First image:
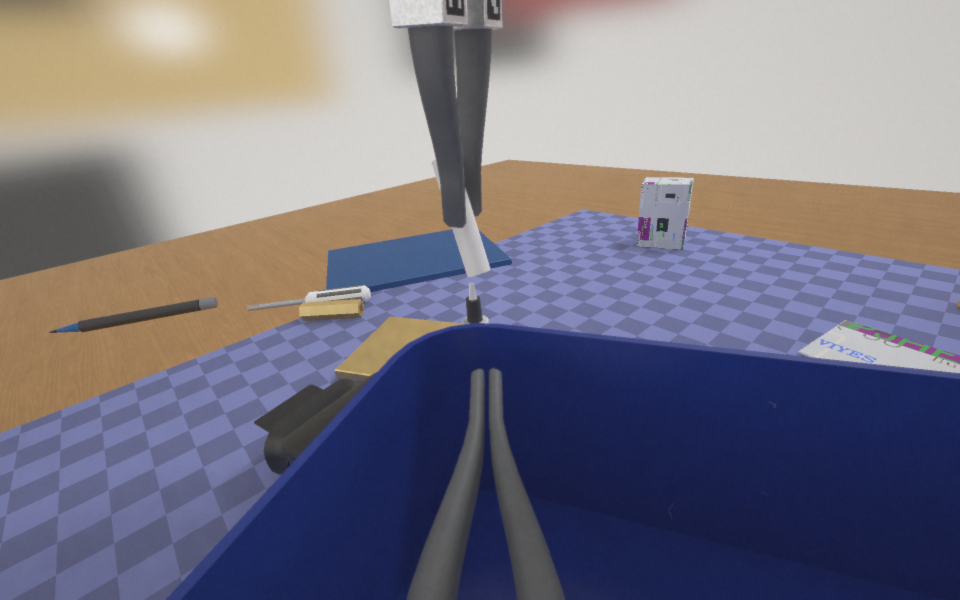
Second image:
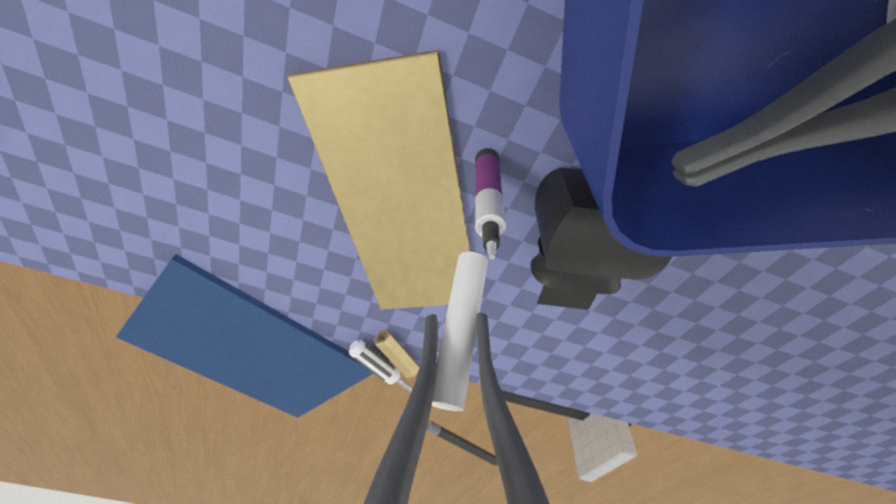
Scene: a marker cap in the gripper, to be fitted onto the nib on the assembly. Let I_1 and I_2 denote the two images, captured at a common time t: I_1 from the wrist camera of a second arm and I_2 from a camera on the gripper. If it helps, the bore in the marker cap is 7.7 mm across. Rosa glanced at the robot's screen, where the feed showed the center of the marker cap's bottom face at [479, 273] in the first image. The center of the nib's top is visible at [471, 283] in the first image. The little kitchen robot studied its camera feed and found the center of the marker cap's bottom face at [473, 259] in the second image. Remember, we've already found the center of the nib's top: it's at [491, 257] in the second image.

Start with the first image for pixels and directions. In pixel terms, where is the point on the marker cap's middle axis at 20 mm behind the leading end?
[464, 227]
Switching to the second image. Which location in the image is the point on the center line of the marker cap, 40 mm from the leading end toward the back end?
[451, 375]
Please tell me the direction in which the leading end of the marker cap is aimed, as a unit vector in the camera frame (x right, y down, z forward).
[0.19, -0.84, 0.50]
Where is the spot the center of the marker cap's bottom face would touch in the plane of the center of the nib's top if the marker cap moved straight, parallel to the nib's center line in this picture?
[473, 255]
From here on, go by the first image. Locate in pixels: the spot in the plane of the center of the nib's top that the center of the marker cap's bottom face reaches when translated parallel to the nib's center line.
[479, 277]
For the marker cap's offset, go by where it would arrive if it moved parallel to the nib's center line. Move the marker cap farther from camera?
No
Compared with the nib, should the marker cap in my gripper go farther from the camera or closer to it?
It should go closer to the camera.
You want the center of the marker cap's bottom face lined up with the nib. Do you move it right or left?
left
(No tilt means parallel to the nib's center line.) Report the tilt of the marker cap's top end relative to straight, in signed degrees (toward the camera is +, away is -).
-17°
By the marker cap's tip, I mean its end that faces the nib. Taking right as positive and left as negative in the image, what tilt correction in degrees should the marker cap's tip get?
-12°
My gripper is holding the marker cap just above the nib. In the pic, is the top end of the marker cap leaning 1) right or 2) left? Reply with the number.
2
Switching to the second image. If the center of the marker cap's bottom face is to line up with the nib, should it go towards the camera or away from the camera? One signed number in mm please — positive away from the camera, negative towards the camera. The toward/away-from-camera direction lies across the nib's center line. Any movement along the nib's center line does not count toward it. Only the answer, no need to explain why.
0.9
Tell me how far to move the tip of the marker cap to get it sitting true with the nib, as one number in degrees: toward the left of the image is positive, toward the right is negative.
9°
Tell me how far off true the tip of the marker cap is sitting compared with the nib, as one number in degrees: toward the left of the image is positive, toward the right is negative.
-9°
